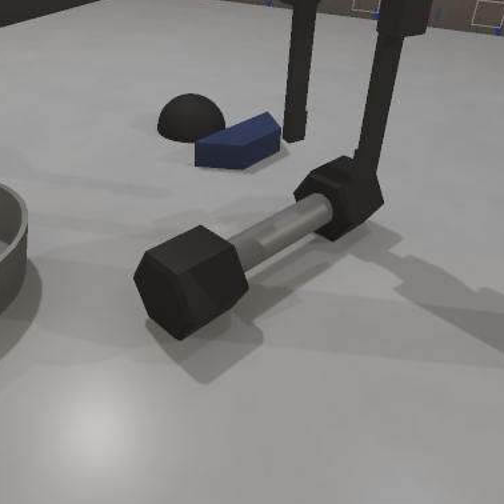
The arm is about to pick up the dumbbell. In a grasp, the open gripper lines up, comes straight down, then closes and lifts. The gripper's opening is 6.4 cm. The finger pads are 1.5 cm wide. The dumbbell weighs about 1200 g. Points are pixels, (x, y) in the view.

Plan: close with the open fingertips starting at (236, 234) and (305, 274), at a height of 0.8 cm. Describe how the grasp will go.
It's held firmly, and lifts cleanly.
